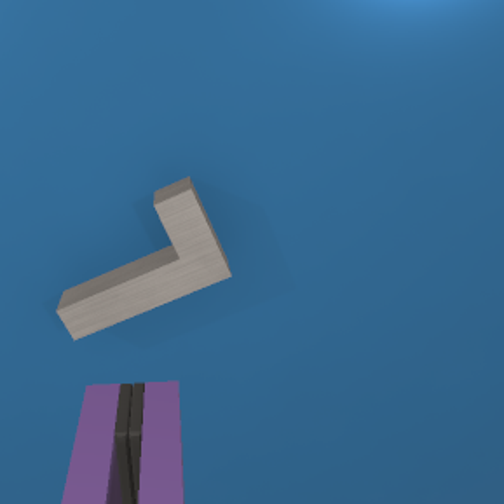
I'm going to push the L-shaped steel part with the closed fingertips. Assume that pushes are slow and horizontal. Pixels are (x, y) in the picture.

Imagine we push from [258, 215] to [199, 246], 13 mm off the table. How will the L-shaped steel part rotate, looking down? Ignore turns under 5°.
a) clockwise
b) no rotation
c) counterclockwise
b
